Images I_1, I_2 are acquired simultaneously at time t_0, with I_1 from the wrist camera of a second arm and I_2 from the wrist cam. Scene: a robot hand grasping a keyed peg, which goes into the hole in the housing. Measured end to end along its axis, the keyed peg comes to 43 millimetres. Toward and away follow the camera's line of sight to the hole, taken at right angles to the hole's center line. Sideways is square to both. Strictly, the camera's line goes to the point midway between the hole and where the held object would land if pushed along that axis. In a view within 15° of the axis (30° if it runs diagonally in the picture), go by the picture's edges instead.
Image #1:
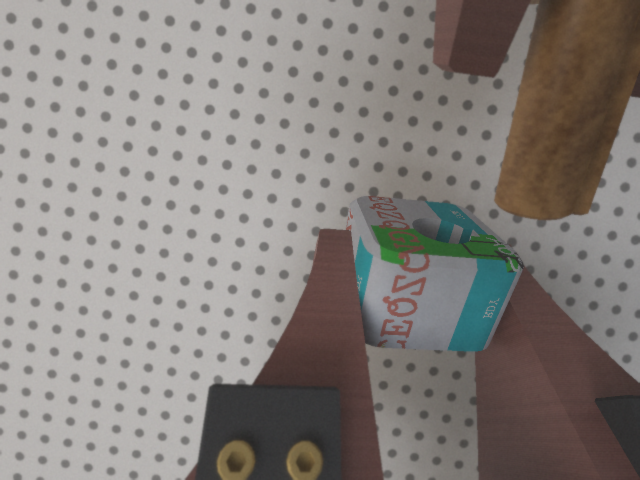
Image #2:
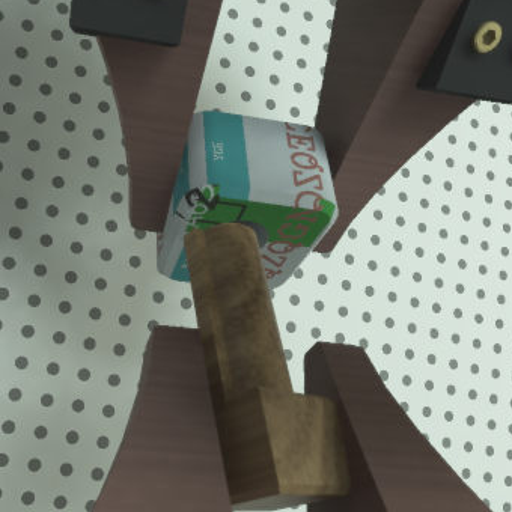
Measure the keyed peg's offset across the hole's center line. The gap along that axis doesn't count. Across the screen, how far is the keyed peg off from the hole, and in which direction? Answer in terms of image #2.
3 mm to the left
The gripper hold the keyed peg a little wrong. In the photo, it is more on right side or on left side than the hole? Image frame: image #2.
Left side
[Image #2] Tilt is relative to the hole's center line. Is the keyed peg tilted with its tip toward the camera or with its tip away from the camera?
It's tilted 4° with its tip toward the camera.
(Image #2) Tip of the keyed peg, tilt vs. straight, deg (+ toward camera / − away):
4°
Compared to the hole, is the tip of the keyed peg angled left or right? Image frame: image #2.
Left.
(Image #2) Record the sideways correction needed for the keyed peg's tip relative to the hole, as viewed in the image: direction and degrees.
Right, 6°
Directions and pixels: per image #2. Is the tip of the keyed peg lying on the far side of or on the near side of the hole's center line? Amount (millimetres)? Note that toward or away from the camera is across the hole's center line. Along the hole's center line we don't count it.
14 mm to the near side
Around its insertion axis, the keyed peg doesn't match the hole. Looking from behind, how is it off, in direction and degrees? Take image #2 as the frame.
Clockwise by 24°
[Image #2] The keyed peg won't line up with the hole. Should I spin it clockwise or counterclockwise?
Spin it 24° counterclockwise.
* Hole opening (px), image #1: (441, 230)
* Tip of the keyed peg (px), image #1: (530, 208)
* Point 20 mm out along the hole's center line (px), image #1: (471, 129)
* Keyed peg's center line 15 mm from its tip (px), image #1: (557, 111)
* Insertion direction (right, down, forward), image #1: [-0.12, 0.88, 0.45]
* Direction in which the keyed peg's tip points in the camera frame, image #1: [0.00, 0.90, 0.44]
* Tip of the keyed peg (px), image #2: (221, 241)
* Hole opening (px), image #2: (238, 239)
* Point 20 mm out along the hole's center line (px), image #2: (246, 327)
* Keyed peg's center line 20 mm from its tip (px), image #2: (243, 349)
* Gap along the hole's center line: 10 mm
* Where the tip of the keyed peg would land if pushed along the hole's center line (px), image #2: (218, 194)
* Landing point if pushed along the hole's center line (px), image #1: (508, 262)
